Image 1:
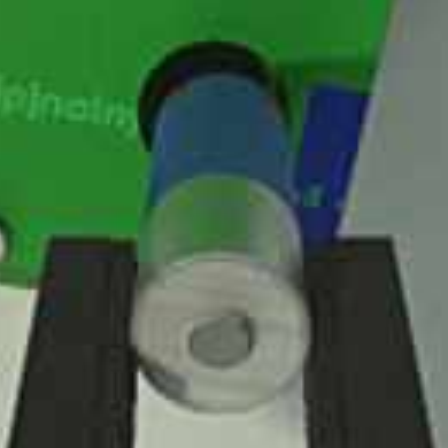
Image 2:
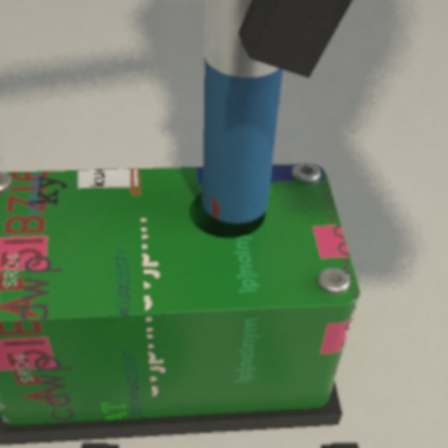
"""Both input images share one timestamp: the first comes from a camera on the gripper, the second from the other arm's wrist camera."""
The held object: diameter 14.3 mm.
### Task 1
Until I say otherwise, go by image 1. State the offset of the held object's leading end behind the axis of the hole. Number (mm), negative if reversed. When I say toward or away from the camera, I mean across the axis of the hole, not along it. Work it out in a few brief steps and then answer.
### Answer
Image 1: leading end at [220, 136], hole at [213, 115]
Image 2: leading end at [234, 202], hole at [227, 212]
Let g be the gap along the axis, d the offset away from image 1's camera, and s the offset to the right in image 1
s ≈ 0.8 mm
In image 1 it looks 2.3 mm out along the axis: 0.3 g + 0.95 d - 0.01 s = 2.3
In image 2 it looks 2.1 mm out along the axis: 0.77 g + 0.2 d + 0.6 s = 2.1
Solving: g = 1.6 mm, d = 1.9 mm
=> 1.9
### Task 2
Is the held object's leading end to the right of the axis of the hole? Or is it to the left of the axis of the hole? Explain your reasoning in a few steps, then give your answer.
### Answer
Leading end at [220, 136], hole at [213, 115]
Gap along the axis ≈ 1.7 mm
Pushed straight in, it lands at [220, 131]
Its miss has a component of 6.9 px to the right
Scale that way ≈ 9.13 px/mm
Offset = 6.9 / 9.13 = 0.8 mm
=> right
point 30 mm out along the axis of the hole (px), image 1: [212, 215]
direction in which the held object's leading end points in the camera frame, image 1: [0.00, -0.36, 0.93]
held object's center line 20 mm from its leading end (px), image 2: [240, 116]
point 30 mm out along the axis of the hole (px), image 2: [234, 77]
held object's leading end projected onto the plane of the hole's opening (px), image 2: [234, 208]
